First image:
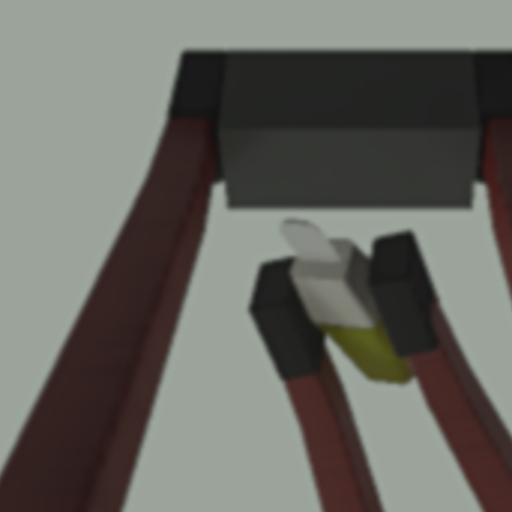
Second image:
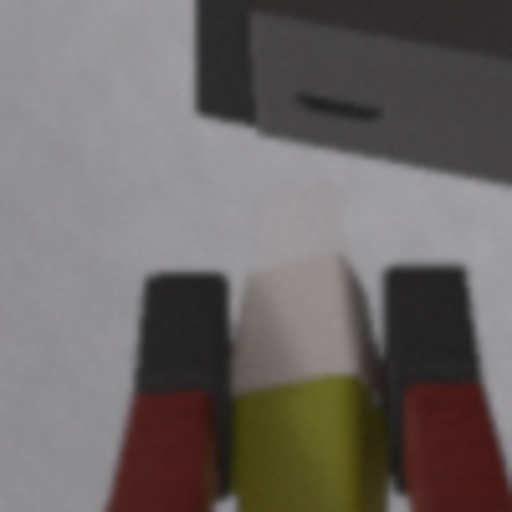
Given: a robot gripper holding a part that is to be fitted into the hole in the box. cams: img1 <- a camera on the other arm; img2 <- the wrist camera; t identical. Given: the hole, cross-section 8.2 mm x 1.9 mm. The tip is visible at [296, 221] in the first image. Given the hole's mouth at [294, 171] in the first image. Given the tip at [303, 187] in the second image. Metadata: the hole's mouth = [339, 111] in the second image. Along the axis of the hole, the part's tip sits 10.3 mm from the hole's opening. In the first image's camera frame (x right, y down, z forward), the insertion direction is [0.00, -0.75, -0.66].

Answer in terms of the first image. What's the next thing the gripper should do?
Swing the part's rear end 20° to the left and 5° toward the viewer, pivoting on its tip. Turn it 17° clockwise, as seen from its rear end. Then push it straight in.
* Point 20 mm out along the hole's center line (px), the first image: [299, 261]
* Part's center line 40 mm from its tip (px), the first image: [383, 345]
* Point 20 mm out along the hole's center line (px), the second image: [267, 268]
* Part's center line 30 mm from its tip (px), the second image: [312, 492]
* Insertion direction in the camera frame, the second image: [0.33, -0.68, 0.65]
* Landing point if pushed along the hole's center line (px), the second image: [339, 108]
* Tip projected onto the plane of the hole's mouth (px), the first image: [294, 173]
